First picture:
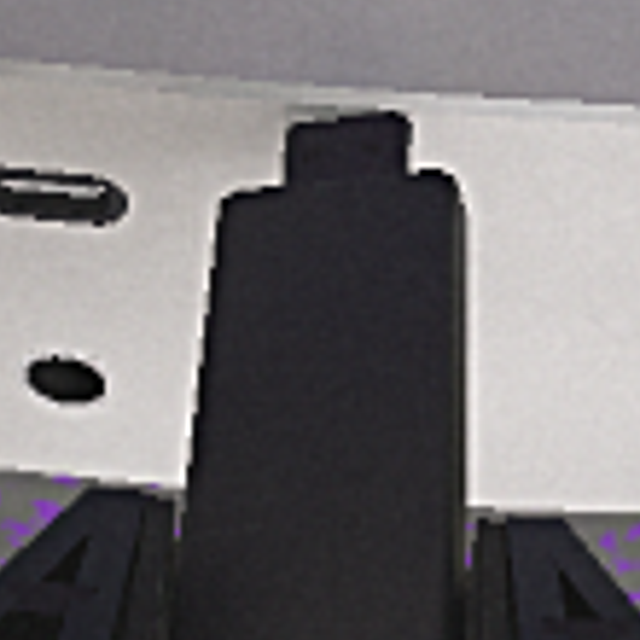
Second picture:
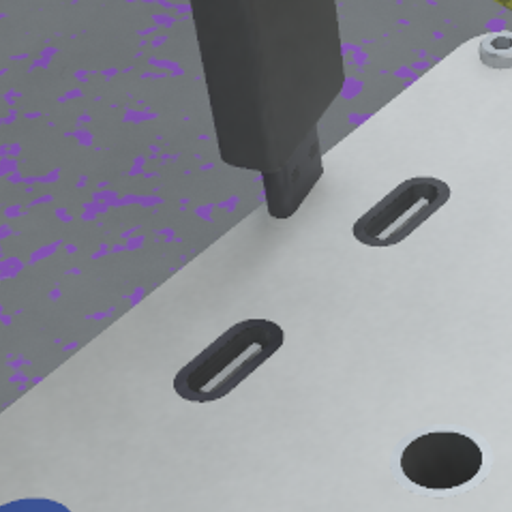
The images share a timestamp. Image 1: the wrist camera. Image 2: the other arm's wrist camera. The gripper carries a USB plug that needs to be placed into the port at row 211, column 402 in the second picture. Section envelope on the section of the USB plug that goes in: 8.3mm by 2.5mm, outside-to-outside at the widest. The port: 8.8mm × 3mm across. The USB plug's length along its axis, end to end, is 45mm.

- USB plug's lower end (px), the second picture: [296, 192]
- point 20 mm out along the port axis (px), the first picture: [376, 465]
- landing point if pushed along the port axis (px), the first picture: [348, 125]
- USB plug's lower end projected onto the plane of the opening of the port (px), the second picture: [296, 194]
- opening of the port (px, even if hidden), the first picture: [387, 224]

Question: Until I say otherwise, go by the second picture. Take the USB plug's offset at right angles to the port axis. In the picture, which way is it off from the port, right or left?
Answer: left

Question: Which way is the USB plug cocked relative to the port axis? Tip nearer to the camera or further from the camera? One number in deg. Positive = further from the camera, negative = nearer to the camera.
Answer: -0.4
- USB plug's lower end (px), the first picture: [348, 127]

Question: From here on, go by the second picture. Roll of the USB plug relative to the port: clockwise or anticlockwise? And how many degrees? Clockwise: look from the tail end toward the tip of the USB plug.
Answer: anticlockwise, 15.1 degrees

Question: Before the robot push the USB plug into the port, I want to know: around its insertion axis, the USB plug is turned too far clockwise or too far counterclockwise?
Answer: Too far counterclockwise
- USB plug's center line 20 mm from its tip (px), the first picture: [333, 371]
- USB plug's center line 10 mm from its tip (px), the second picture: [280, 91]

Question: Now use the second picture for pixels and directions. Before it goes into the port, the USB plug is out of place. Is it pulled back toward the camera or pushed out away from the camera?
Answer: Pushed out

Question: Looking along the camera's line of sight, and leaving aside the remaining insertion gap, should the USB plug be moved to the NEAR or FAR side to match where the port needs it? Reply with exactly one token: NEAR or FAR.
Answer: NEAR

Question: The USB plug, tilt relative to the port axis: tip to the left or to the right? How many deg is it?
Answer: 0.0 degrees
